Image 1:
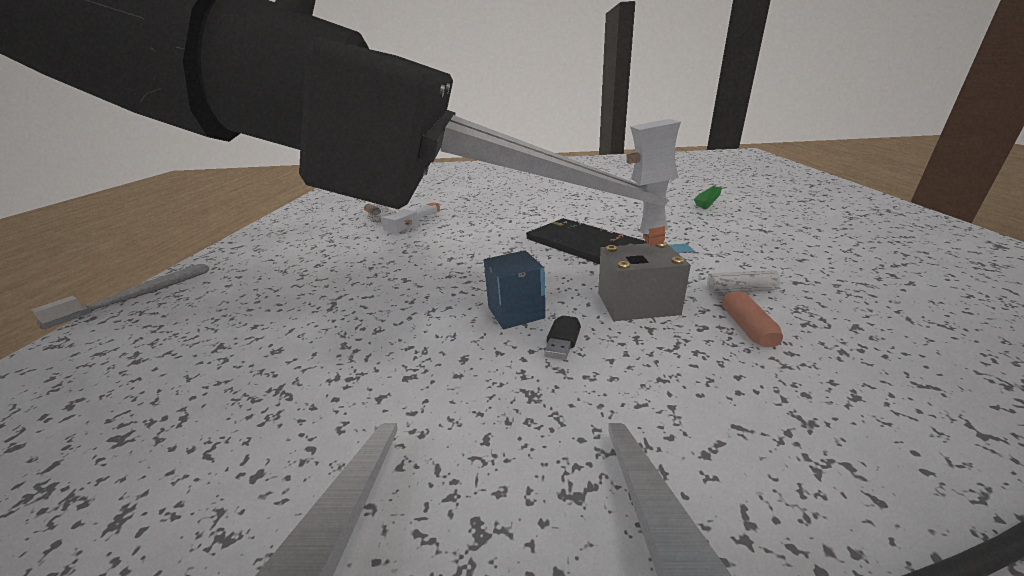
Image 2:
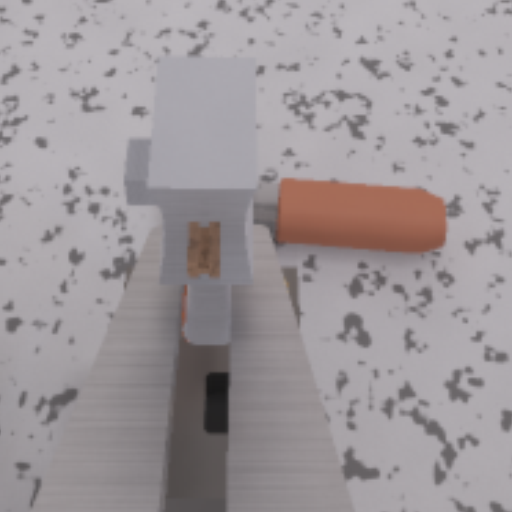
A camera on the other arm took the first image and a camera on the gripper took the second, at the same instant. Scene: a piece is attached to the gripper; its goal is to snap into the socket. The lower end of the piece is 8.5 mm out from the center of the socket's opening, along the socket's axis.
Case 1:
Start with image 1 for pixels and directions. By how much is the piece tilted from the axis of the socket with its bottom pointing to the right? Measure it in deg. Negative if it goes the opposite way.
5.9
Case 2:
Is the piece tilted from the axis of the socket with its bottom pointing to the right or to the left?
right
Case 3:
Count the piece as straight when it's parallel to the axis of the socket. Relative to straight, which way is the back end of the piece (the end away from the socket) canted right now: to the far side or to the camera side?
Camera side
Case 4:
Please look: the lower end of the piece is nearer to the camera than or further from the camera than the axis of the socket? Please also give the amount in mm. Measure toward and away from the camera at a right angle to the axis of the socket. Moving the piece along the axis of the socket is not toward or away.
8 mm further
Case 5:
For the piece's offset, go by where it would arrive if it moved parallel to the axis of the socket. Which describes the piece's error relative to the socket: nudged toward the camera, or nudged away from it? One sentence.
It's nudged away from the camera.
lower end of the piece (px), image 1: [653, 242]
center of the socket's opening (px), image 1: [636, 259]
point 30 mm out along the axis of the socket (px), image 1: [642, 212]
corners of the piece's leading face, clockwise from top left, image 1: [645, 241], [657, 239], [662, 243], [650, 245]
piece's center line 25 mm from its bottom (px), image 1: [654, 203]
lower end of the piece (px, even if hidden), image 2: [211, 320]
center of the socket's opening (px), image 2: [234, 402]
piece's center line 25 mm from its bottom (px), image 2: [209, 259]
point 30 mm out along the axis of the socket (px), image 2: [234, 316]
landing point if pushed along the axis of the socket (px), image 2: [212, 343]
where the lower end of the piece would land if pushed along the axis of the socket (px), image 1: [652, 255]
